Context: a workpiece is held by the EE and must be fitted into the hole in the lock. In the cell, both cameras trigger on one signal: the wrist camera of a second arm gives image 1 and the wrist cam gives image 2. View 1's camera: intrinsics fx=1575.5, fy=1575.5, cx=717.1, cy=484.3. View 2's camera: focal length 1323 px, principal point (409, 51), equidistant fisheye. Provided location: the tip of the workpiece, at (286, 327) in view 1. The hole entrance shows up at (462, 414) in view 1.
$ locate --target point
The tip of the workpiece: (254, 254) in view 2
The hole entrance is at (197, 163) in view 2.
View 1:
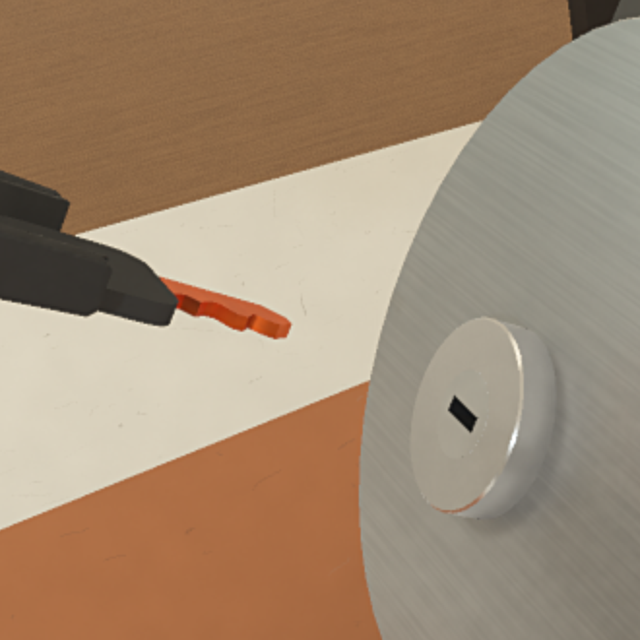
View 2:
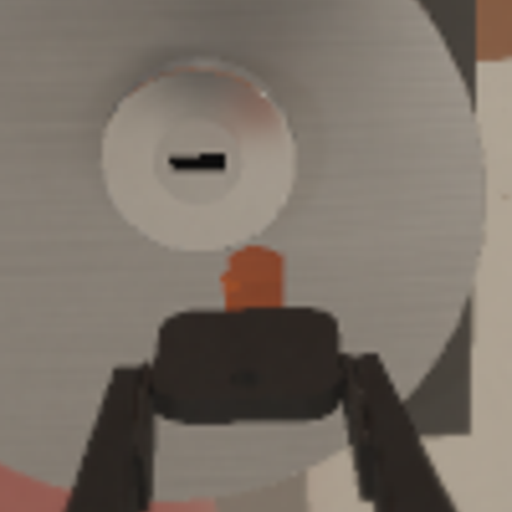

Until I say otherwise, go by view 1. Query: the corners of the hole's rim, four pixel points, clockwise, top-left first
(454, 395), (478, 417), (471, 433), (447, 410)
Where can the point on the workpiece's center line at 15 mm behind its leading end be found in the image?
(193, 301)
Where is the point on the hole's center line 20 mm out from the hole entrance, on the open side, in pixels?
(351, 387)
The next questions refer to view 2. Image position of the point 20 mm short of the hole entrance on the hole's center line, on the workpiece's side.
(192, 208)
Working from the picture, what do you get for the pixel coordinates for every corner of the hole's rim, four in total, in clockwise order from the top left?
(169, 155), (225, 153), (225, 170), (170, 172)
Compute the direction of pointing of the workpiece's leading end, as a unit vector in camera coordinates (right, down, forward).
[-0.08, -0.28, 0.96]
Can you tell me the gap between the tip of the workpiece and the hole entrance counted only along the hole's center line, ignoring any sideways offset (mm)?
28.9
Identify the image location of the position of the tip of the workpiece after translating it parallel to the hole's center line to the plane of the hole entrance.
(254, 184)
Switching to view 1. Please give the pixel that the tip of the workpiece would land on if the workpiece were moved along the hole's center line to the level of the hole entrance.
(448, 369)
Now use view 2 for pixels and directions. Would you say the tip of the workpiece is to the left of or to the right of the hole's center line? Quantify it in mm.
9.5 mm right
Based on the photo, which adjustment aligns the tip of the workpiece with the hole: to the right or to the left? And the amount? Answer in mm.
9.5 mm left
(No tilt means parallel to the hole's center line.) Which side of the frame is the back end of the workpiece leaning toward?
Left
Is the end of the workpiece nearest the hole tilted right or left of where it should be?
right
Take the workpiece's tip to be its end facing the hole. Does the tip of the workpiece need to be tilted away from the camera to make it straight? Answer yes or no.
yes
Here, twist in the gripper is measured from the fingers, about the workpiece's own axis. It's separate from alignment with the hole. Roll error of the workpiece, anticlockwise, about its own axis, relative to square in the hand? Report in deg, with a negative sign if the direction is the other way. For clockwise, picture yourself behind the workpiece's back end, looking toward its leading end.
0
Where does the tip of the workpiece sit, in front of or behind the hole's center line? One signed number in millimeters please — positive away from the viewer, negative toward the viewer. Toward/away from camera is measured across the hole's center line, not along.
3.0
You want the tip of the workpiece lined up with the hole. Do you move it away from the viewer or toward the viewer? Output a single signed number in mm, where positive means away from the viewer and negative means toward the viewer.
-3.0
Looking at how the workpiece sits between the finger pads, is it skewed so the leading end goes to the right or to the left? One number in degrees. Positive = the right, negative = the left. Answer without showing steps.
3
